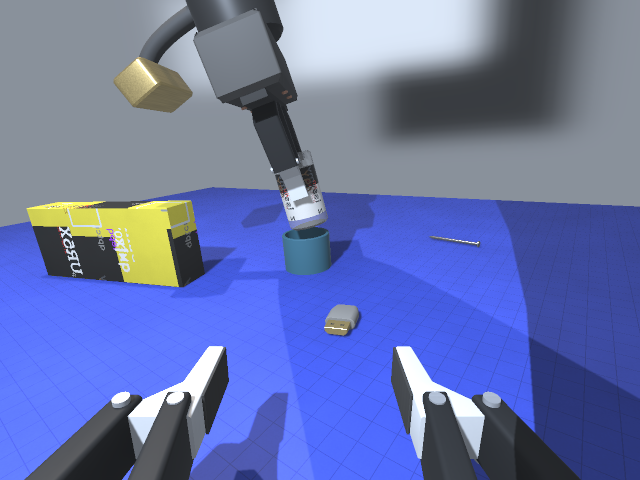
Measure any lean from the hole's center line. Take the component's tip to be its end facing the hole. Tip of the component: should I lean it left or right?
Left.
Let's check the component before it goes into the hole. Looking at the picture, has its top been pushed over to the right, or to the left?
Left
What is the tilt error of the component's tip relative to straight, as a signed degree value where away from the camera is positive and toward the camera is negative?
-2.6°
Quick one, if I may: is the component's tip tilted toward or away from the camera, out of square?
Toward
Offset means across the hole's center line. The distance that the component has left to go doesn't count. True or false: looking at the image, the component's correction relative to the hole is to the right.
False
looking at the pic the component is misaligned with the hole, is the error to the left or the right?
to the right
